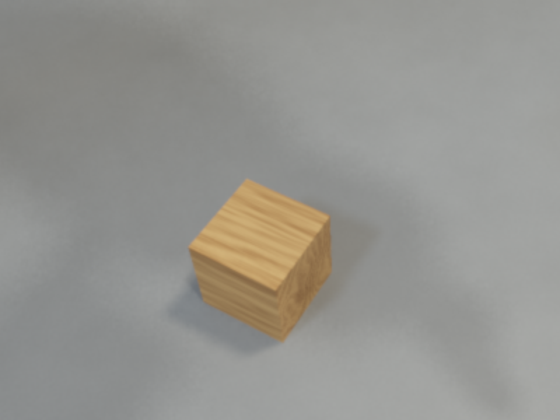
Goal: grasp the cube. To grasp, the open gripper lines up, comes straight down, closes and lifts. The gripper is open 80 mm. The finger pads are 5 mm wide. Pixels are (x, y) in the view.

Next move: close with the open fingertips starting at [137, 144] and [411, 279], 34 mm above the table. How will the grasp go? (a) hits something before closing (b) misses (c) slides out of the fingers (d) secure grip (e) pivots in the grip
b
